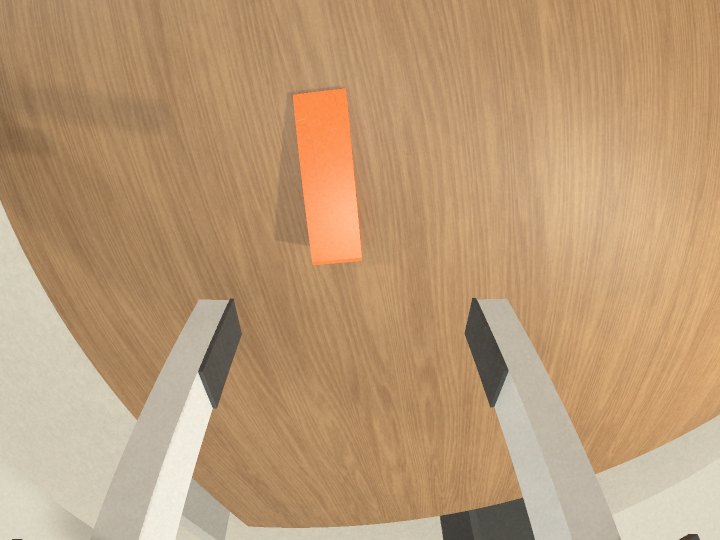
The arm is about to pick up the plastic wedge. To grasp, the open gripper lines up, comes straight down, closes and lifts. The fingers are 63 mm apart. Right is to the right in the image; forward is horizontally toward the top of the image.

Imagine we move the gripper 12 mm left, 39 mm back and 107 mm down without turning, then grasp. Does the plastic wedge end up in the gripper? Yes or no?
Yes

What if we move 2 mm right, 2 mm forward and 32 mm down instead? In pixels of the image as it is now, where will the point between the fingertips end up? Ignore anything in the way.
(359, 253)

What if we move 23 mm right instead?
(438, 316)

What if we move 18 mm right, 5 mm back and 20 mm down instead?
(408, 290)

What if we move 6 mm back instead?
(353, 336)
